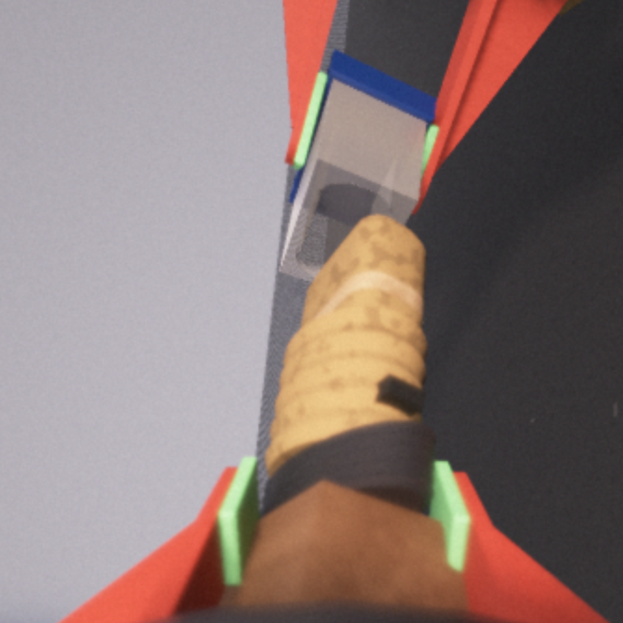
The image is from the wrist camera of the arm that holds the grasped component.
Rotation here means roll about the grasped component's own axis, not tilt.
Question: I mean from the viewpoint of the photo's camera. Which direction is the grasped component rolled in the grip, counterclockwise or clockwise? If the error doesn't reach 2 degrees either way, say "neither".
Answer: clockwise
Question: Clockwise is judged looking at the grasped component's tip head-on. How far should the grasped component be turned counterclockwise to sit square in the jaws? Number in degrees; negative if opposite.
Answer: -31
